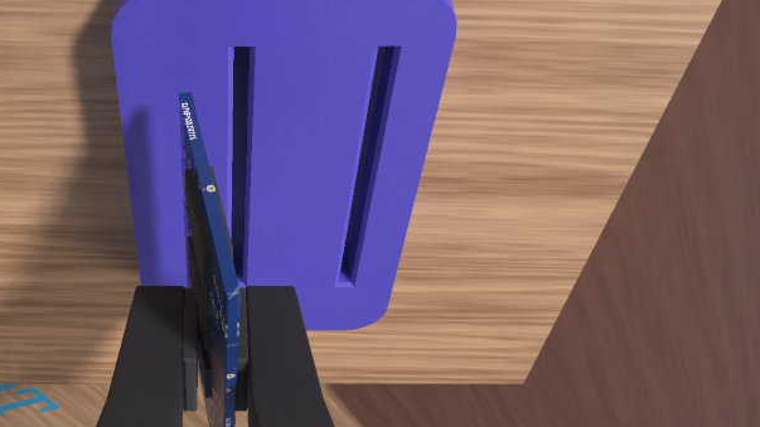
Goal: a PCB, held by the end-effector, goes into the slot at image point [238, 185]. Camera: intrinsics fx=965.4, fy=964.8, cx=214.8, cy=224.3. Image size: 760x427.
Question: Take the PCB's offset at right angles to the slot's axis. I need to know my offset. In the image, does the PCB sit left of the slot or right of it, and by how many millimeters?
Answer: Left of it, 8 mm
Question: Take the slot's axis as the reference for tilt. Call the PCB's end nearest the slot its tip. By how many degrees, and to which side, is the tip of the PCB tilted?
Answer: 11° to the left
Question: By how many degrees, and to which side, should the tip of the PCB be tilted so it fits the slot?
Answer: 11° to the right
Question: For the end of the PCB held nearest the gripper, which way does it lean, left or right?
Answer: right
